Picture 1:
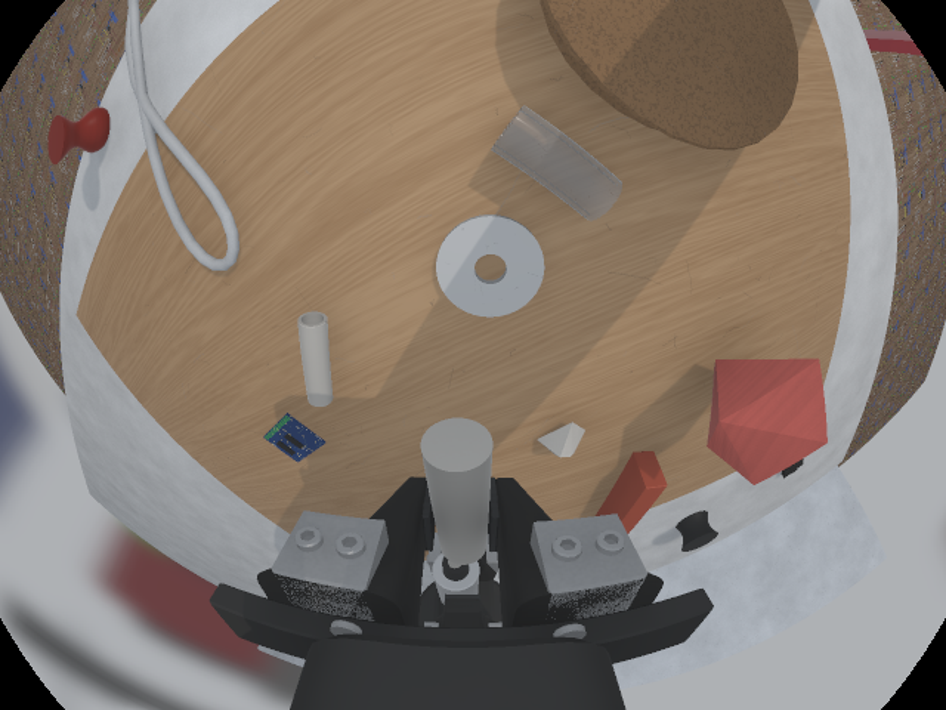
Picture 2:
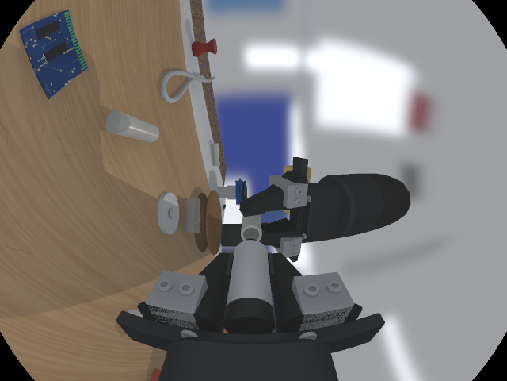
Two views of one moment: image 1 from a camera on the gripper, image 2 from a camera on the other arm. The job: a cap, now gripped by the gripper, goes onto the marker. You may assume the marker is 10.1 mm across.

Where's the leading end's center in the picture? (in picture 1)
(463, 544)

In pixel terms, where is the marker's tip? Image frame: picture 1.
(454, 556)

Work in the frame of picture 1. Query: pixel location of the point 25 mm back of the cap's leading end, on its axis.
(460, 506)

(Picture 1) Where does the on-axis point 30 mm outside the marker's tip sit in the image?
(450, 517)

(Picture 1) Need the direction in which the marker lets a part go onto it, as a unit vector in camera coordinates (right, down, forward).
[-0.01, 0.82, 0.57]

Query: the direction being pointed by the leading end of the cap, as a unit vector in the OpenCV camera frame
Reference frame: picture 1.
[0.01, 0.83, 0.56]

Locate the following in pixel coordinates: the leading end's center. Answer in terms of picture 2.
(251, 234)

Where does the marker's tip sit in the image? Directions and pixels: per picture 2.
(251, 239)

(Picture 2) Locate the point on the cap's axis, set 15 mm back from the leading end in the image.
(251, 224)

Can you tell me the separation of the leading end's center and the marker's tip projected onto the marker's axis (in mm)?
11

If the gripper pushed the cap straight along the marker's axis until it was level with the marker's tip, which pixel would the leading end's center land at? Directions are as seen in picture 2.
(251, 244)

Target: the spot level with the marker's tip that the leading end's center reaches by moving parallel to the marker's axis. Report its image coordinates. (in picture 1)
(464, 557)

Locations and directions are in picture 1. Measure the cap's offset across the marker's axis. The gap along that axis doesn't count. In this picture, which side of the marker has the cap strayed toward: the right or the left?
It has strayed toward the right.

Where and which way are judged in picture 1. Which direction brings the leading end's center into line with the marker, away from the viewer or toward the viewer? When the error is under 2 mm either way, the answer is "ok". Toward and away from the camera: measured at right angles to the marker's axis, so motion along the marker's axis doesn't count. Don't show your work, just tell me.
ok
